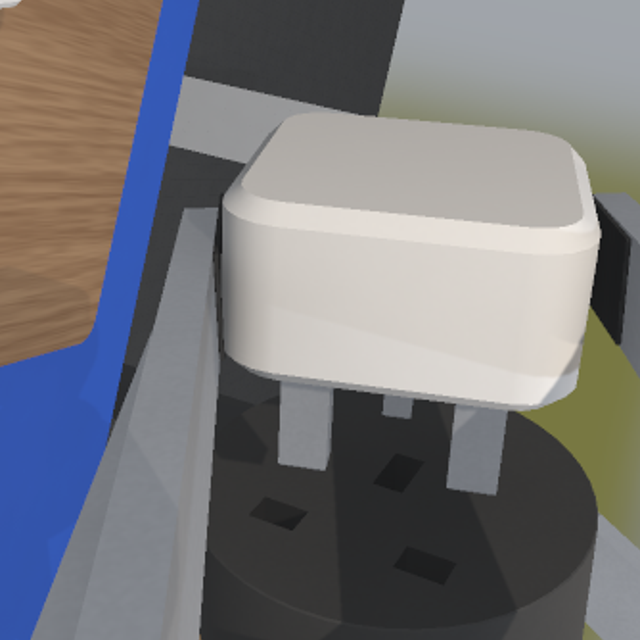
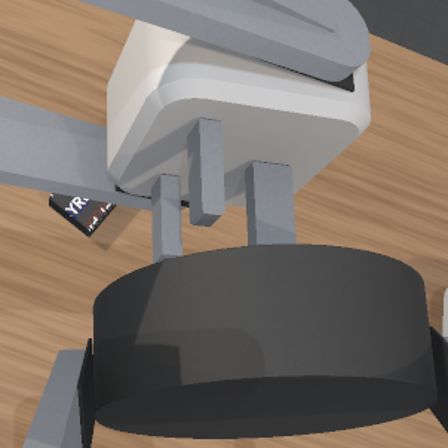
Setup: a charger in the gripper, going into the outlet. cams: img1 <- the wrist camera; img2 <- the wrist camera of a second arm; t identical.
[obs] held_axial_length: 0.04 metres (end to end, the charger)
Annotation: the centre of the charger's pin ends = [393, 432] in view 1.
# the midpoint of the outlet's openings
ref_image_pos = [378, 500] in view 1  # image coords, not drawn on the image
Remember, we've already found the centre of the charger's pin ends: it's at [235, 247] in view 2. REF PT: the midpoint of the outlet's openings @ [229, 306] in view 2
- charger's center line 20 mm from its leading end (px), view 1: [404, 304]
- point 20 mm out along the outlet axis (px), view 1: [382, 377]
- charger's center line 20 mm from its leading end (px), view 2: [230, 147]
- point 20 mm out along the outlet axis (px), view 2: [224, 205]
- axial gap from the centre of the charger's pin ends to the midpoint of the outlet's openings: 11 mm
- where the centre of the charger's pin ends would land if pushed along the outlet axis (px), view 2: [238, 304]
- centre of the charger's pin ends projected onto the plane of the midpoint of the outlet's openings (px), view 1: [390, 497]
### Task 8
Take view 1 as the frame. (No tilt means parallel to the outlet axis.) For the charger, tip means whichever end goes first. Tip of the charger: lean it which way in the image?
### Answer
Right
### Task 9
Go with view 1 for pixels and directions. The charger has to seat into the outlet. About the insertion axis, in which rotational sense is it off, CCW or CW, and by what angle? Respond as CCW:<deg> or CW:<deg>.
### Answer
CCW:18
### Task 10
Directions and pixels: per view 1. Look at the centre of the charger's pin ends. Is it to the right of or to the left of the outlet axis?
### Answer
right
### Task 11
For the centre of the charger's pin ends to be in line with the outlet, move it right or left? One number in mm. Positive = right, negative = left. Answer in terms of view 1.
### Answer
-2
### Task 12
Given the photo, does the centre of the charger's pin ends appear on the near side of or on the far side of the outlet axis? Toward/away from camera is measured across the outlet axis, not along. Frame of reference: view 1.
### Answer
far side
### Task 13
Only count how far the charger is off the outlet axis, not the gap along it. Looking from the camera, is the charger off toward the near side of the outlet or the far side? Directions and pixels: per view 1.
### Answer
Far side
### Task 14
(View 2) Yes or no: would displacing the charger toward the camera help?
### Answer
No
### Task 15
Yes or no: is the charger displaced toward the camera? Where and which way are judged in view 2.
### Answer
Yes
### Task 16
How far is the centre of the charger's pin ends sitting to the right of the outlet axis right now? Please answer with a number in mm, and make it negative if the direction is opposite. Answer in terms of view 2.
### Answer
+2
